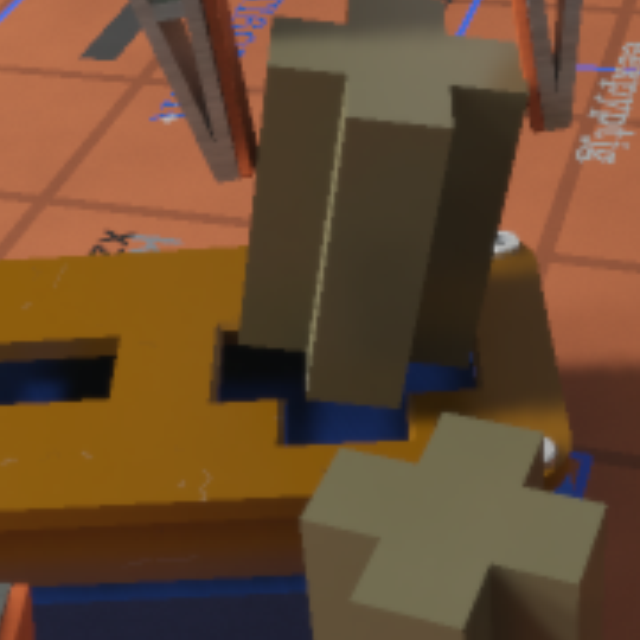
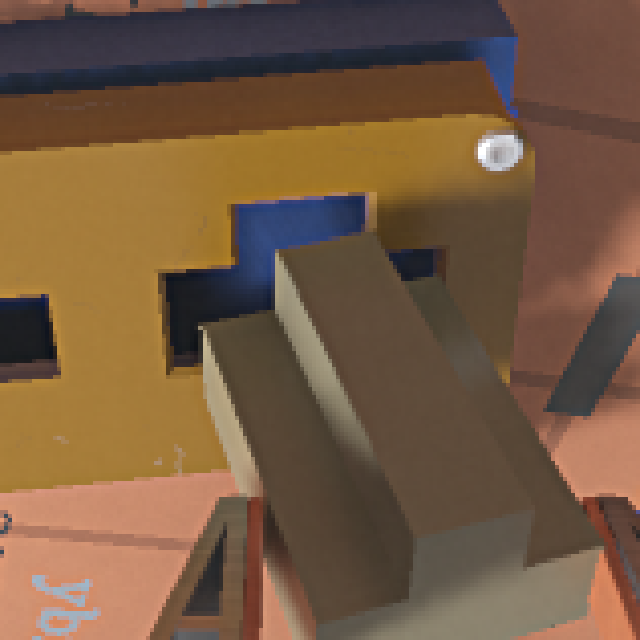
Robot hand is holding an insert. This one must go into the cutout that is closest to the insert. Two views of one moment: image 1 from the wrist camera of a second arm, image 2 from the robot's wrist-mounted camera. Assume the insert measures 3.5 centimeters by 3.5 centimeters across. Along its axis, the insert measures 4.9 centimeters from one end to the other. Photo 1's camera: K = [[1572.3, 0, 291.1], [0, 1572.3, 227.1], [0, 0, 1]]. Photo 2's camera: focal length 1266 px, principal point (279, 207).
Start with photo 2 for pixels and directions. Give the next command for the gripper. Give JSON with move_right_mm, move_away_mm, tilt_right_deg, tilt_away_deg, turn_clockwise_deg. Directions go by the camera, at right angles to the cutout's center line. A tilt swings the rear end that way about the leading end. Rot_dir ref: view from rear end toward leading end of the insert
{"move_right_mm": -1.7, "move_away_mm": -0.2, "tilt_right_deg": -10, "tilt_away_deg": -4, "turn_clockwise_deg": -1}
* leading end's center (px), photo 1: (353, 327)
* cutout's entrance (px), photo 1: (344, 354)
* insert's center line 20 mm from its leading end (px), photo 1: (370, 223)
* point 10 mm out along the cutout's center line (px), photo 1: (340, 302)
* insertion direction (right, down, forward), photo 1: [0.09, 0.83, 0.55]
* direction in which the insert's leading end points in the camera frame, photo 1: [-0.10, 0.80, 0.59]
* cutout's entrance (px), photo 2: (304, 313)
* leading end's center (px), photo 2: (321, 335)
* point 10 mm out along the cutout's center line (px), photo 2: (314, 359)
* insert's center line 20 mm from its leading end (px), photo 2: (370, 437)
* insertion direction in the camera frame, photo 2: [-0.12, -0.58, 0.80]
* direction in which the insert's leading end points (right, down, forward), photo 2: [-0.30, -0.59, 0.75]
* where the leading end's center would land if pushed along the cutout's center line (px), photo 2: (316, 311)
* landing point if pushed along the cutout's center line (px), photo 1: (355, 353)
